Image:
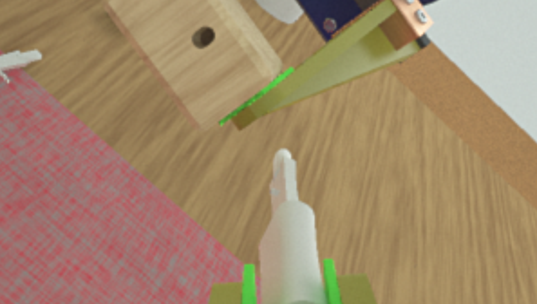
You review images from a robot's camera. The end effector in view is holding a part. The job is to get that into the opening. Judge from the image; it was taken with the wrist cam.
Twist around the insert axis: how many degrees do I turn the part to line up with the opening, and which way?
28°, clockwise
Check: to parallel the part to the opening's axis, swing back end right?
no
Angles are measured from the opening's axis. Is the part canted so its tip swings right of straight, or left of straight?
Left
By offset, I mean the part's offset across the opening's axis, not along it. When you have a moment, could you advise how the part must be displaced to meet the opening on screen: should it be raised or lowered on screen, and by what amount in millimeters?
Raised, 28.0 mm
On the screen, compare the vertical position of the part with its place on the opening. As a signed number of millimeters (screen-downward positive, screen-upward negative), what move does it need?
-28.0 mm
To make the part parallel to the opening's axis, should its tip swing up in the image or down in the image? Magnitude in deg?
6° down
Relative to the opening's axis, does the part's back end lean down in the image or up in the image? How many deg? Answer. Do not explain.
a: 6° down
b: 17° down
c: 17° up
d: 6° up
a
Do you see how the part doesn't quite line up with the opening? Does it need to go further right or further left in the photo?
It needs to go further left.
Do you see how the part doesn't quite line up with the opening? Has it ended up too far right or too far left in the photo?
It's ended up too far right.
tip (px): (281,159)
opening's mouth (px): (203,37)
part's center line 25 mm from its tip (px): (283,189)
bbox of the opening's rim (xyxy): [191, 26, 215, 48]
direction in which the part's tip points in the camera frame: [-0.03, -0.28, 0.96]
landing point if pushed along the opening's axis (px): (282,156)
